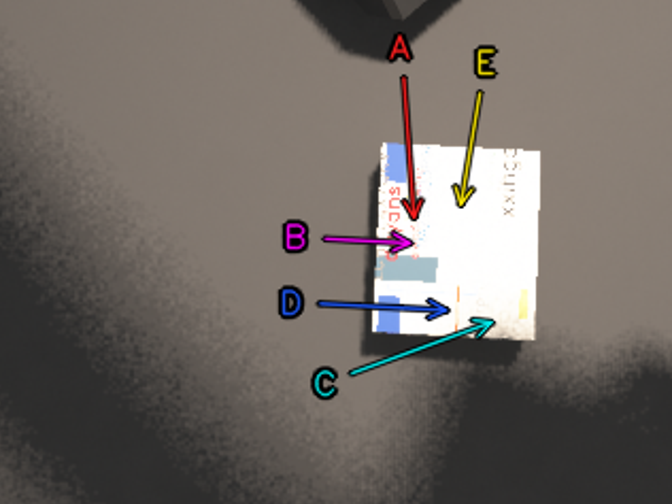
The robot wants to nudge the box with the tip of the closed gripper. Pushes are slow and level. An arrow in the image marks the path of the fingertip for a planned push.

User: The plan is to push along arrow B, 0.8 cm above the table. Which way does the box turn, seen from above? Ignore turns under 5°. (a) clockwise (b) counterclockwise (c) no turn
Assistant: c
